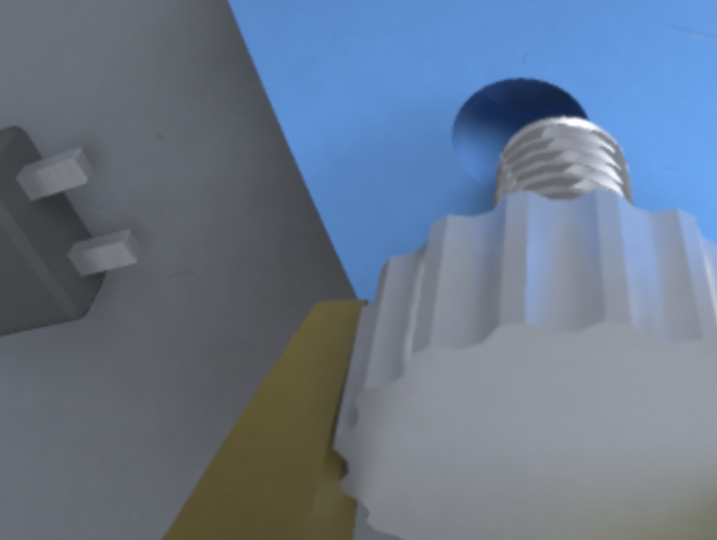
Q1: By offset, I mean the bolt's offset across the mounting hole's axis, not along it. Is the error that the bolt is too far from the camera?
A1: Yes
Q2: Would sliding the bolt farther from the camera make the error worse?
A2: Yes
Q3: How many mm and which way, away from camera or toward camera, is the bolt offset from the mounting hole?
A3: 4.6 mm away from the camera.
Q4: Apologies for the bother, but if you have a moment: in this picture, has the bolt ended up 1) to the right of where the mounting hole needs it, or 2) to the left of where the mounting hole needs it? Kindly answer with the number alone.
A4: 1
